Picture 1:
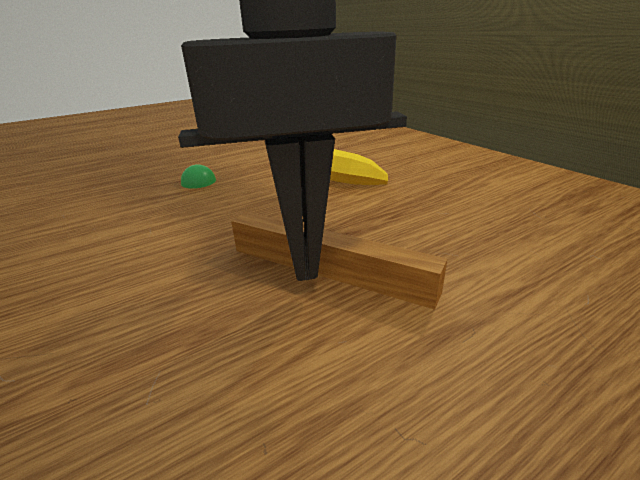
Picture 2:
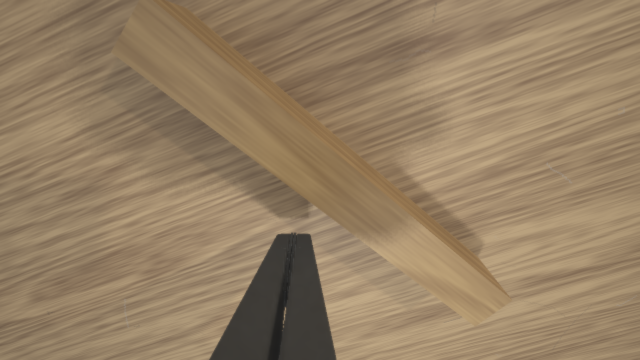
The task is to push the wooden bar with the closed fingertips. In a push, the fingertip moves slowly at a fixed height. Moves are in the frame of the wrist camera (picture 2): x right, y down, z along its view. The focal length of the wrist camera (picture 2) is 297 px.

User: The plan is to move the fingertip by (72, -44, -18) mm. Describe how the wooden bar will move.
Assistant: It slides, and turns counterclockwise by about 40° (seen from above).

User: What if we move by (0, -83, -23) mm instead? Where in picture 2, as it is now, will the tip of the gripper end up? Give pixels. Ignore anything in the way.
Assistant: (288, 5)

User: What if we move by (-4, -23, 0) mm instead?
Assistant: (285, 184)

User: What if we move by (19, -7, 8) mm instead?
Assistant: (338, 219)

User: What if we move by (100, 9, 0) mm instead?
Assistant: (537, 261)
